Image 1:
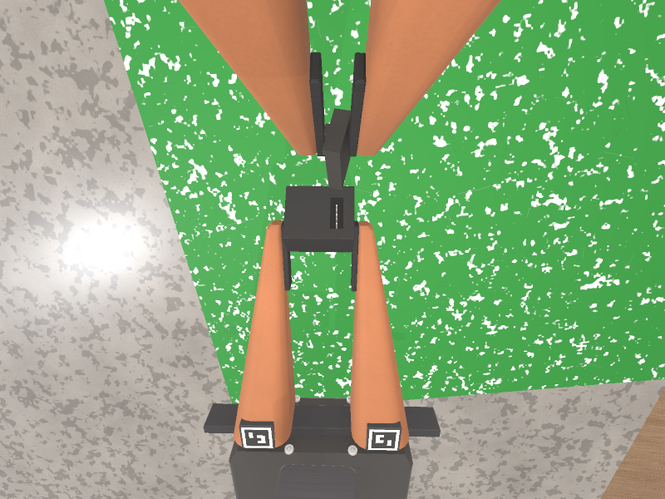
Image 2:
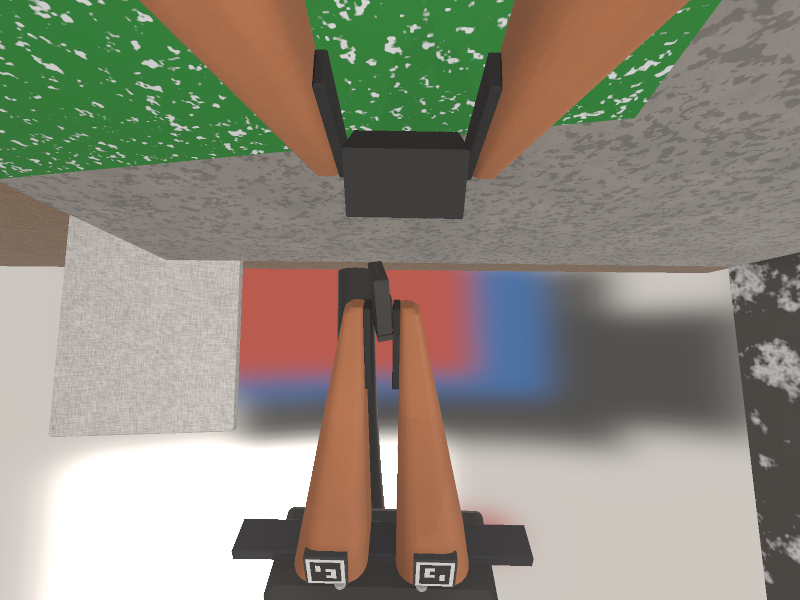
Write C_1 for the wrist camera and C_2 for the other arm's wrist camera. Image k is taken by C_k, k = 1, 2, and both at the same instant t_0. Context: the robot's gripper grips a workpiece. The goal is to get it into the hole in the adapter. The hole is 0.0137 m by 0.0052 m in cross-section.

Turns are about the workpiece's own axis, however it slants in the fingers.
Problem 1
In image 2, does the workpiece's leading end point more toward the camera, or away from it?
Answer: toward

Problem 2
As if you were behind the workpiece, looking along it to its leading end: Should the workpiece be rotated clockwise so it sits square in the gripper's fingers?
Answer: no

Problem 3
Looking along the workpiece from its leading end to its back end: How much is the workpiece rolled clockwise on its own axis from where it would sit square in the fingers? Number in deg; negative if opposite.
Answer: -13

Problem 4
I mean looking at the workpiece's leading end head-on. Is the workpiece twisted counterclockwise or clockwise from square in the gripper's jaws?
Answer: counterclockwise
